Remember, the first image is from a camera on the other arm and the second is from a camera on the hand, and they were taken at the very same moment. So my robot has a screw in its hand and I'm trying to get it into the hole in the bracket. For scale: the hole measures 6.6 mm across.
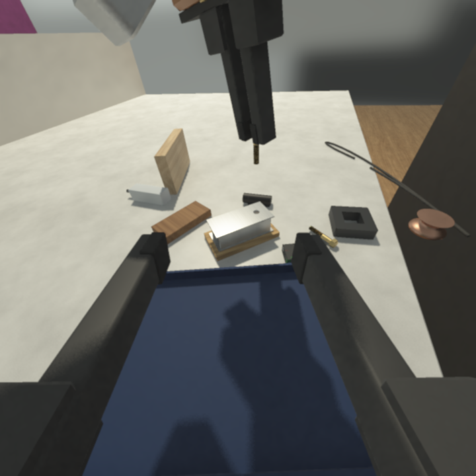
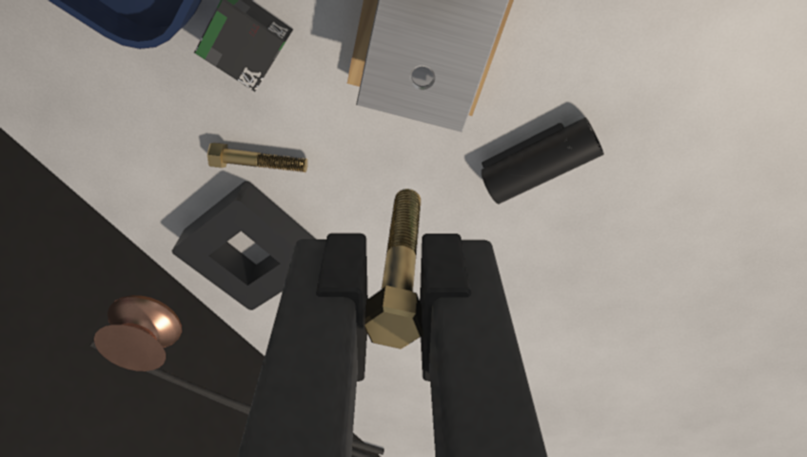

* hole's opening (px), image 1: [256, 211]
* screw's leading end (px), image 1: [256, 163]
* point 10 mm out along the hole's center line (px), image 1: [256, 205]
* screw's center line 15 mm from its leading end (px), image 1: [256, 148]
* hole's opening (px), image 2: [422, 77]
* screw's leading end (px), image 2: [407, 199]
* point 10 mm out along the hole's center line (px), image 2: [420, 92]
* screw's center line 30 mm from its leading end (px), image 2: [396, 297]
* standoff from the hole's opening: 62.3 mm
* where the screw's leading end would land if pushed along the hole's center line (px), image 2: [422, 77]
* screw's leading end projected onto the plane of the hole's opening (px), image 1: [256, 211]
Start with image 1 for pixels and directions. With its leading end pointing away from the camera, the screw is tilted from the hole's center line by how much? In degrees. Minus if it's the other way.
0.1
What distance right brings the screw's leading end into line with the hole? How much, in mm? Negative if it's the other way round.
0.0
